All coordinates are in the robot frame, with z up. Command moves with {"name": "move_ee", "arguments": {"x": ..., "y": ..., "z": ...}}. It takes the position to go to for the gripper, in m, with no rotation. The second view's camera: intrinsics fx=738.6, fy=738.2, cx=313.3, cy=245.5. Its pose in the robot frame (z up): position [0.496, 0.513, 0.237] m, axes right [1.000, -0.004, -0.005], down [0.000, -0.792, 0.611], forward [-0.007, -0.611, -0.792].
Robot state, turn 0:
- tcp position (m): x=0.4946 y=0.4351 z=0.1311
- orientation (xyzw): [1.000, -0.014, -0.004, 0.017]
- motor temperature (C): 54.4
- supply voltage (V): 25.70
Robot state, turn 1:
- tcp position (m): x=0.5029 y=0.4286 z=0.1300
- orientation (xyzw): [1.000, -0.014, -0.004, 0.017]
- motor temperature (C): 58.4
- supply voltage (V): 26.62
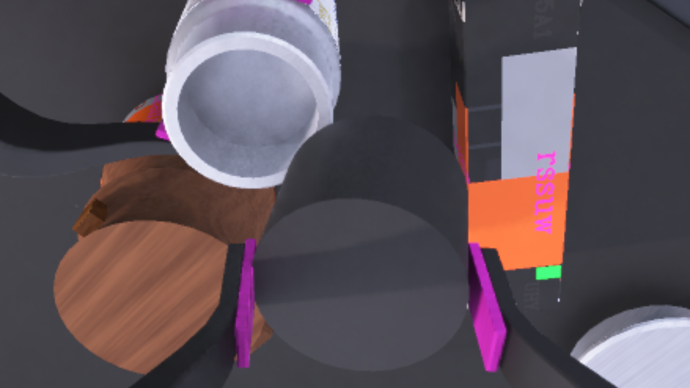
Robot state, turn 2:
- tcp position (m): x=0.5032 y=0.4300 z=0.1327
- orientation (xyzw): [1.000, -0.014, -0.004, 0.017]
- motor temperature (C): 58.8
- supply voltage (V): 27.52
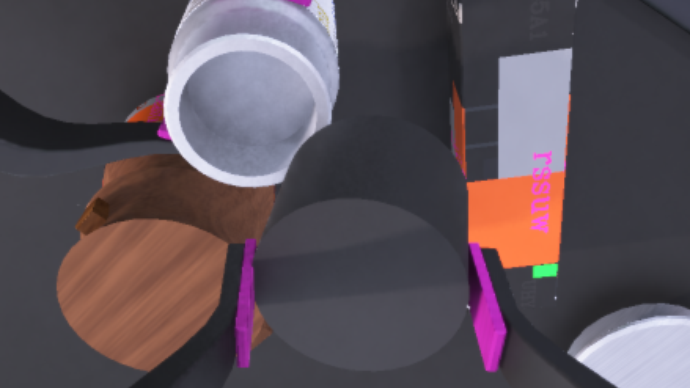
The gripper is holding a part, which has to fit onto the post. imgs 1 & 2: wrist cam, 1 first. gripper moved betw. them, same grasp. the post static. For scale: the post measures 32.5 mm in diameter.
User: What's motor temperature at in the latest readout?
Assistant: 58.8 C

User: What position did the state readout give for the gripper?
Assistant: x=0.5032 y=0.4300 z=0.1327

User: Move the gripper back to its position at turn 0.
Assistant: {"name": "move_ee", "arguments": {"x": 0.4946, "y": 0.4351, "z": 0.1311}}
